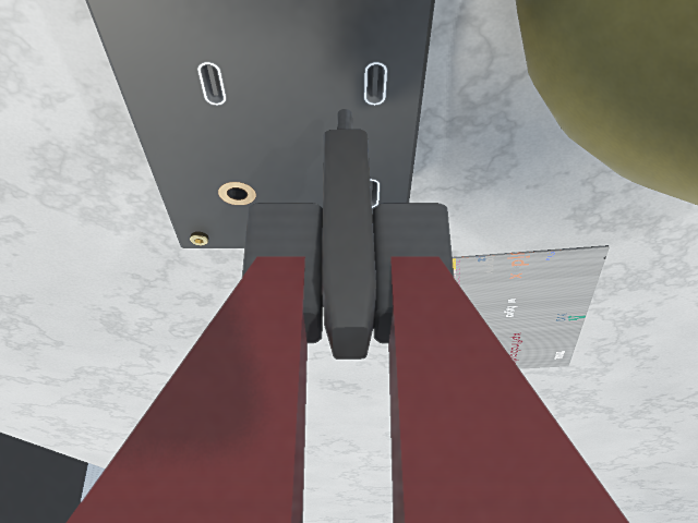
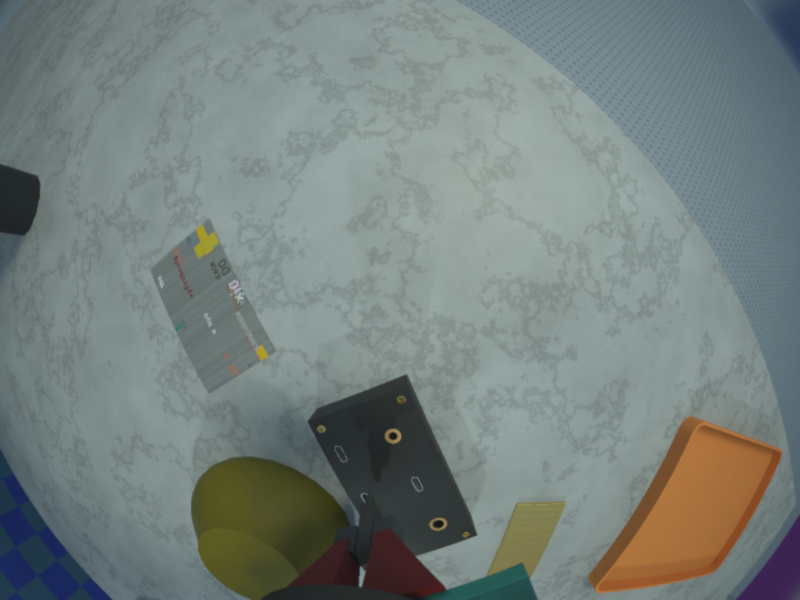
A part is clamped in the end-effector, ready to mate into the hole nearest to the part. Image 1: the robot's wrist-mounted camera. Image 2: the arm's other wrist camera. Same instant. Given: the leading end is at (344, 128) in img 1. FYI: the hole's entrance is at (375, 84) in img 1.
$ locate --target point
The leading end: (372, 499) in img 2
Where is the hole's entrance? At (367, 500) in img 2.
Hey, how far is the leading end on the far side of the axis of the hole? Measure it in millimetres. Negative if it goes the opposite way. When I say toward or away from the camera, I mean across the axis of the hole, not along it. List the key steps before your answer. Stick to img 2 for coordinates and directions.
Img 2: leading end at (372, 499), hole at (367, 500)
Img 1: leading end at (344, 128), hole at (375, 84)
Let g be the gap along the axis, d the offset away from img 2's camera, and s the offset to the right in img 2
s ≈ 2.4 mm
In img 2 it looks -0.9 mm out along the axis: 0.59 g + 0.81 d - 0.01 s = -0.9
In img 1 it looks 6.9 mm out along the axis: 0.69 g - 0.59 d - 0.42 s = 6.9
Solving: g = 6.5 mm, d = -5.8 mm
So: -5.8
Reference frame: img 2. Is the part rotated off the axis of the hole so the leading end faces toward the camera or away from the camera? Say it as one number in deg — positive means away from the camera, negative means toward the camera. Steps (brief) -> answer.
If it were straight, the part would be seen about 36° from end-on
It's seen about 44° from end-on
Its back end leans 44 - 36 = 8° away from the camera, so its leading end points toward the camera
So: -8
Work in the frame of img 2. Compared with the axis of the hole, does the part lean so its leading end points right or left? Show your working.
Leading end at (372, 499)
30 mm back along its center line: (369, 545)
If it were straight, that would be at (366, 538)
The difference has a component of 4.7 px right
At about 2.45 px/mm, that's 4.7 / 2.45 = 1.9 mm
Its back end leans asin(1.9 / 30) = 4° that way, so its leading end points left
So: left
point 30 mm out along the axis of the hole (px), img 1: (379, 231)
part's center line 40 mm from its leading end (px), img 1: (349, 324)
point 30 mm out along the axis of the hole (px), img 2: (360, 537)
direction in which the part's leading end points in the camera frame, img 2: [-0.04, -0.14, 0.99]
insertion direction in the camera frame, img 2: [0.00, 0.00, 1.00]
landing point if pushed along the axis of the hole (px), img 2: (373, 492)
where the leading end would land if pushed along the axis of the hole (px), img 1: (344, 100)
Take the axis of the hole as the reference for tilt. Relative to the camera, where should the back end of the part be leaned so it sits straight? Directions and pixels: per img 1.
Away from the camera
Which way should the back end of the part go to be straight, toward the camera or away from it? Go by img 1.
Away from the camera, by 9°.
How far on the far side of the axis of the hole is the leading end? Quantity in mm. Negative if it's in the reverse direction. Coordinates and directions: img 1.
3.5
